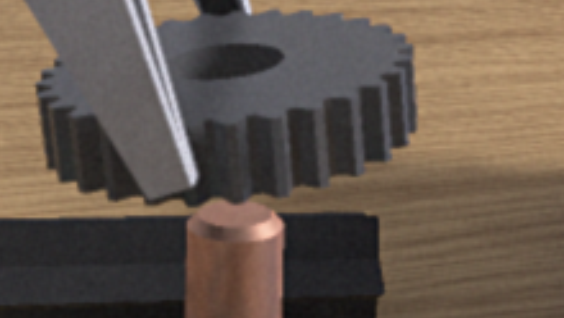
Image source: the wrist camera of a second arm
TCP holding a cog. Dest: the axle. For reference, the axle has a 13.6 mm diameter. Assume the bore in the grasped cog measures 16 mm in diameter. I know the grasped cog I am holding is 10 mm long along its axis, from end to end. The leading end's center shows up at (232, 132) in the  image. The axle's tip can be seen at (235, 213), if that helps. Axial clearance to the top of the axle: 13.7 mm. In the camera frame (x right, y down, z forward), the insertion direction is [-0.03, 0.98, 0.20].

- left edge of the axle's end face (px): (198, 213)
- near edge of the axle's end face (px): (235, 227)
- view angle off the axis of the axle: 69°
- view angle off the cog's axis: 70°
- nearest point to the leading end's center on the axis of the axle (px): (237, 120)
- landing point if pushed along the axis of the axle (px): (230, 228)
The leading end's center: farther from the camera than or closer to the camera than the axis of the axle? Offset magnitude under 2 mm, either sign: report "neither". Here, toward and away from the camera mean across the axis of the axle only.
closer
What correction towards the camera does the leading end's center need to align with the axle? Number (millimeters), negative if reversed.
-5.5
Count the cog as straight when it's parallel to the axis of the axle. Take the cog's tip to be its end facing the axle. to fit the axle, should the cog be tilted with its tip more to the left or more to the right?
left
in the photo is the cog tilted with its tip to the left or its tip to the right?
right
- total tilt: 7°
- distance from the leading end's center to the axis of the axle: 5.6 mm
